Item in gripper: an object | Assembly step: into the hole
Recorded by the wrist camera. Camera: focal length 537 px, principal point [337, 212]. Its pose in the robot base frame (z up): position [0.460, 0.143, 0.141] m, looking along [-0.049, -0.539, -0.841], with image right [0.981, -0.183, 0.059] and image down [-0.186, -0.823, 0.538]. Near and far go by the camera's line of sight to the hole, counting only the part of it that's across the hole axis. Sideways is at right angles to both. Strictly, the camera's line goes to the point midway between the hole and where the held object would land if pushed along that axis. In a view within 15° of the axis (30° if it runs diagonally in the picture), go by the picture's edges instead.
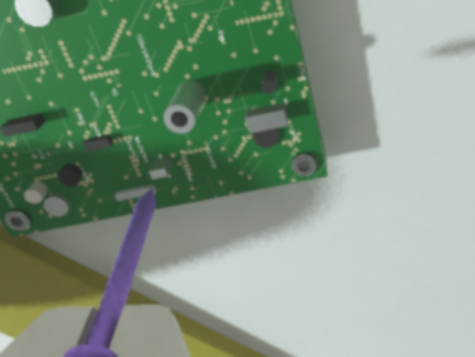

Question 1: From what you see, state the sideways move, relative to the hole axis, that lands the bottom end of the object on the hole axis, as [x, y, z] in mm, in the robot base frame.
[4.0, 5.9, 0.0]
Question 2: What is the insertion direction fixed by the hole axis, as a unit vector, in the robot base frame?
[0.00, 0.00, -1.00]
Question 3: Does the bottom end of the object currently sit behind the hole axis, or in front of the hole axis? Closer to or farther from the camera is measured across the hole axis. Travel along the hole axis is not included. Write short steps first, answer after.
Tip at [151, 189], hole at [179, 119]
Gap along the axis ≈ 19.2 mm
Pushed straight in, it lands at [171, 146]
Its miss has a component of 28.2 px away from the viewer
Scale that way ≈ 4.0 px/mm
Offset = 28.2 / 4.0 = 7.0 mm
Answer: behind
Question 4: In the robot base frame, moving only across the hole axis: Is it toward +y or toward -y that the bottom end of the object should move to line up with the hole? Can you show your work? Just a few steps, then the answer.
Move to the right ≈ -0.9 mm, along [0.75, -0.66, 0.00]
Move away from the viewer ≈ -7.0 mm, along [-0.66, -0.75, 0.00]
y: -0.9 × -0.66 + -7.0 × -0.75 = 5.8 mm
Answer: +y
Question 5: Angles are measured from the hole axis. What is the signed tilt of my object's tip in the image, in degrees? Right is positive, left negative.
-3°
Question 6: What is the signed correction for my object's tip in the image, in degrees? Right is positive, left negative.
3°
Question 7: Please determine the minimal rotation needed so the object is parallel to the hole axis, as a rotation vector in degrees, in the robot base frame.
[-1, -3, 0]
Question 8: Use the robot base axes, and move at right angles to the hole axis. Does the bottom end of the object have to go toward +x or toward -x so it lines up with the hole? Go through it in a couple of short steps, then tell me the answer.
Move to the right ≈ -0.9 mm, along [0.75, -0.66, 0.00]
Move away from the viewer ≈ -7.0 mm, along [-0.66, -0.75, 0.00]
x: -0.9 × 0.75 + -7.0 × -0.66 = 3.9 mm
Answer: +x
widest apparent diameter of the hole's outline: 18 px
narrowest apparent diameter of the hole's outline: 15 px
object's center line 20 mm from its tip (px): [130, 251]
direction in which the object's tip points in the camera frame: [-0.12, -0.54, 0.83]
